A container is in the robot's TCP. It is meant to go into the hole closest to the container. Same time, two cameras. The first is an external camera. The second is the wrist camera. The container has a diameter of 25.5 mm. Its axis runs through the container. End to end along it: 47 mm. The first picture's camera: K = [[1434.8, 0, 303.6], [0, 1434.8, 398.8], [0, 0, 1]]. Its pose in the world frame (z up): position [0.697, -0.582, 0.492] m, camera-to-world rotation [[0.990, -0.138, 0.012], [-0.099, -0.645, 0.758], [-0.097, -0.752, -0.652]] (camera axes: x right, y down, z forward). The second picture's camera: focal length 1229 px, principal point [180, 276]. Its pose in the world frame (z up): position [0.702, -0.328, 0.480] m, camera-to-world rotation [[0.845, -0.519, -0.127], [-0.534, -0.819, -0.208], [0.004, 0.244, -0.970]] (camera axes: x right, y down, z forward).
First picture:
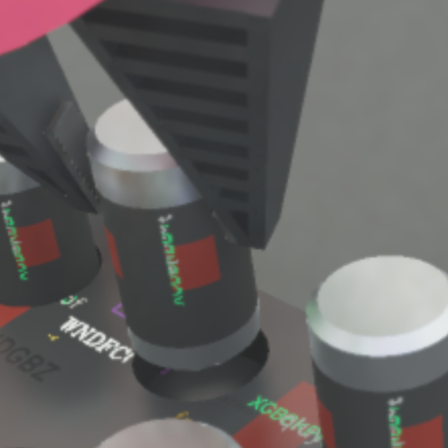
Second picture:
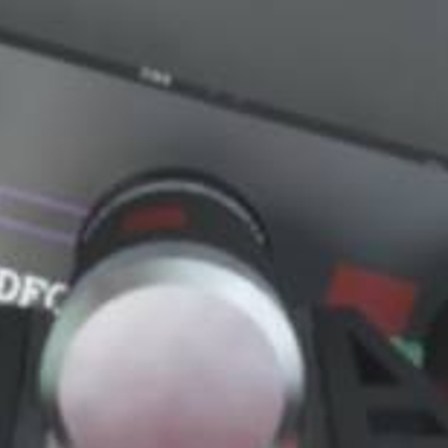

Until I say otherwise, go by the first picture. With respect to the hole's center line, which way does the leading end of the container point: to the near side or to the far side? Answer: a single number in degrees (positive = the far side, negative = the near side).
0
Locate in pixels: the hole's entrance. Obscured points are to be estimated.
[200, 355]
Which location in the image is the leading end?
[196, 334]
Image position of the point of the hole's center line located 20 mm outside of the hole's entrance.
[185, 273]
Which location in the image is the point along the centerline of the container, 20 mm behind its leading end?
[180, 250]
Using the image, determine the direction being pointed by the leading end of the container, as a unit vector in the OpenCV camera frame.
[0.10, 0.75, 0.65]
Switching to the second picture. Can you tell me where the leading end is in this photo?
[172, 274]
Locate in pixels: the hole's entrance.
[172, 264]
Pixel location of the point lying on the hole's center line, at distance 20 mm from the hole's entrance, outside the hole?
[172, 303]
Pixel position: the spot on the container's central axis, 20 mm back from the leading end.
[172, 315]
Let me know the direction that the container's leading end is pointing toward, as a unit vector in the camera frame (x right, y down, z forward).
[0.00, -0.24, 0.97]
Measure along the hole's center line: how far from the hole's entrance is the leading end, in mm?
5.2 mm
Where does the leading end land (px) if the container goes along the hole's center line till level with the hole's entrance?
[172, 264]
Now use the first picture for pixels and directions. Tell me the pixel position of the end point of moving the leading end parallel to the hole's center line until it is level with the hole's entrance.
[200, 355]
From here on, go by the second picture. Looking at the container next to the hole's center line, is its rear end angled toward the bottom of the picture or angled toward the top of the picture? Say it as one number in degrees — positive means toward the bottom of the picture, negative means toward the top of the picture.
0
